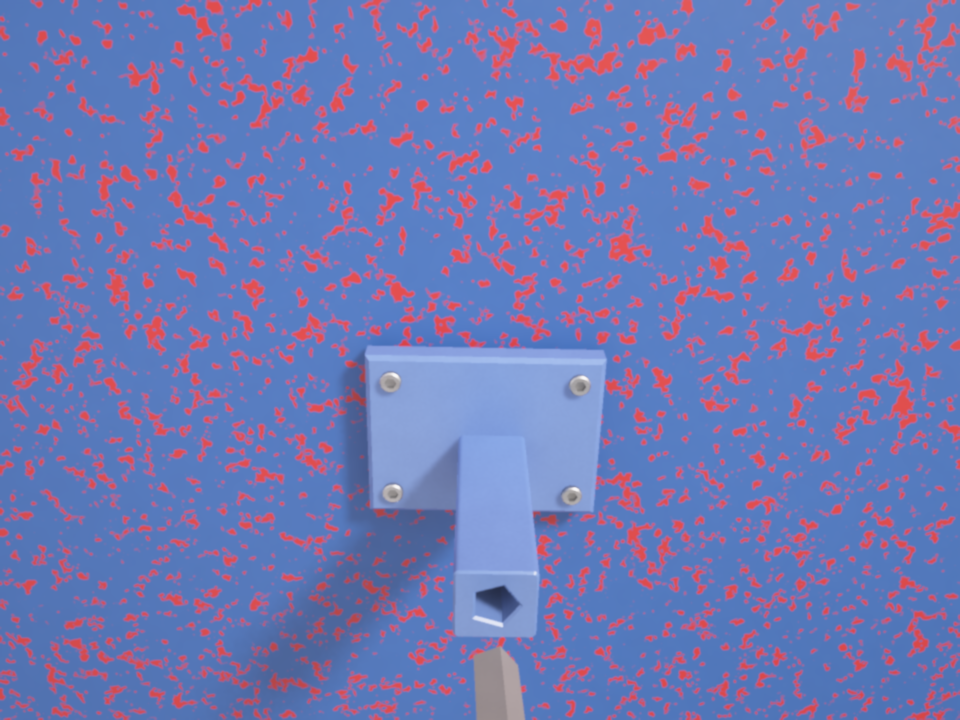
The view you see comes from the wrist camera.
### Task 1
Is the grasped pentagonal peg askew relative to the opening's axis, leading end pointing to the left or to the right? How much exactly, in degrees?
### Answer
2° left
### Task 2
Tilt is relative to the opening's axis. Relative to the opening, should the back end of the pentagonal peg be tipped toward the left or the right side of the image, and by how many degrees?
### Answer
Toward the left side, 2 degrees
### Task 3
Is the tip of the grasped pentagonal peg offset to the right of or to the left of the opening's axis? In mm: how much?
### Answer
1 mm left
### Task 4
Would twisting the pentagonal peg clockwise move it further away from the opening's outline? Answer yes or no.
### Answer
No
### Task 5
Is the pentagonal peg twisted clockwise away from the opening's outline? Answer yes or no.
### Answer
No
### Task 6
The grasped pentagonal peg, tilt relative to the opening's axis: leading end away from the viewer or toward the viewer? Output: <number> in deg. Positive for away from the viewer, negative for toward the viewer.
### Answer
7
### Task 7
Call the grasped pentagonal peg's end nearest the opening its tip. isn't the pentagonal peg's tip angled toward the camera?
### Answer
no
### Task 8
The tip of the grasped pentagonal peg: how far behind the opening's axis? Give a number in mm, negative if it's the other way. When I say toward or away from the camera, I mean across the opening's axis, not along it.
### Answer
4
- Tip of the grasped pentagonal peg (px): (493,665)
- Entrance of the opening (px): (495,606)
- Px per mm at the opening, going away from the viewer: 4.7
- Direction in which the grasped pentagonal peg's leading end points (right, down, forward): [-0.04, -0.27, 0.96]
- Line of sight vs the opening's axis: 39°
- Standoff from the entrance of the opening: 10 mm
